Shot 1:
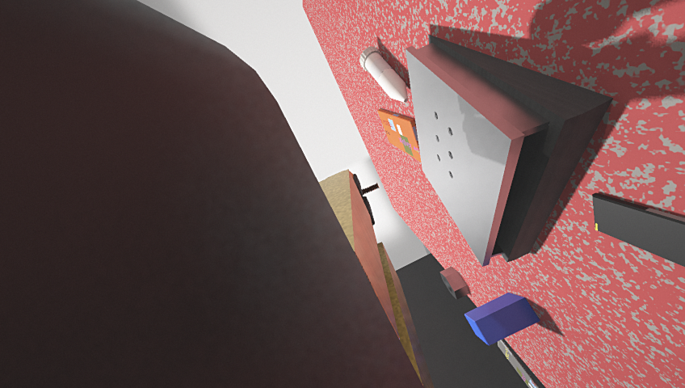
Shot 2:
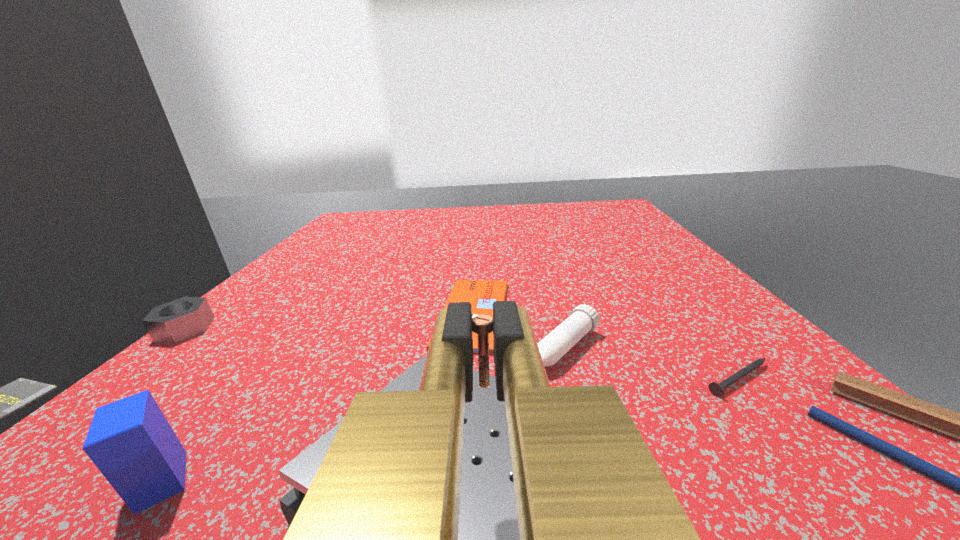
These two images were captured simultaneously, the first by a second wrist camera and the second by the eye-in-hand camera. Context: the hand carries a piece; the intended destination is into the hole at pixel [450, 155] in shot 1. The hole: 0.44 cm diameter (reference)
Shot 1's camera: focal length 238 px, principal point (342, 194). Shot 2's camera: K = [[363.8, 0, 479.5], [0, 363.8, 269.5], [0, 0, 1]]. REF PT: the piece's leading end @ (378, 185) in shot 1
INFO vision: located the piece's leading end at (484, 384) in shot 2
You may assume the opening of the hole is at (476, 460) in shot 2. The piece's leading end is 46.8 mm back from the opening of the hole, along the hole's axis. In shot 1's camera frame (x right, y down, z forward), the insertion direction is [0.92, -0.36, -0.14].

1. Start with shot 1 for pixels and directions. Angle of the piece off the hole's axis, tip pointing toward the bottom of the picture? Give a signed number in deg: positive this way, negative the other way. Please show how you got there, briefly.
Tip at (378, 185)
10 mm back along its center line: (362, 192)
If it were straight, that would be at (362, 191)
The difference has a component of 0.6 px toward the bottom of the picture
At about 1.7 px/mm, that's 0.6 / 1.7 = 0.4 mm
Its rear end leans asin(0.4 / 10) = 2° that way, so its tip points toward the top of the picture
Answer: -2
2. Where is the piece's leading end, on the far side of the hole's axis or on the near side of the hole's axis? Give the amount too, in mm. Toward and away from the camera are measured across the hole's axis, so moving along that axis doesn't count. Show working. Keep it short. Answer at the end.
Shot 1: tip at (378, 185), hole at (450, 155)
Shot 2: tip at (484, 384), hole at (476, 460)
Let g be the gap along the axis, d the offset away from shot 1's camera, and s the offset downward in shot 1
s ≈ 1.5 mm
In shot 1 it looks 41.0 mm out along the axis: 0.95 g + 0.31 d = 41.0
In shot 2 it looks 24.3 mm out along the axis: 0.69 g + 0.68 d - 0.24 s = 24.3
Solving: g = 46.8 mm, d = -11.3 mm
Answer: 11.3 mm to the near side
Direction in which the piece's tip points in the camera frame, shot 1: [0.91, -0.39, -0.15]
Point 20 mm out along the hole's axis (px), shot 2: (477, 422)
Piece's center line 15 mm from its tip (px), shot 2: (483, 348)
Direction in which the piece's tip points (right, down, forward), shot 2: [0.03, 0.95, 0.32]
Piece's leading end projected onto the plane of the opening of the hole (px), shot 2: (482, 483)
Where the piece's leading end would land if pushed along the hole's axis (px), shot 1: (458, 154)
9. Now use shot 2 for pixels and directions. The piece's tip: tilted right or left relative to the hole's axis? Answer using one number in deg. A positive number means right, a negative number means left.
2
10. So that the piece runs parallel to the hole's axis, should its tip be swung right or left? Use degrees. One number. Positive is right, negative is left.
-2
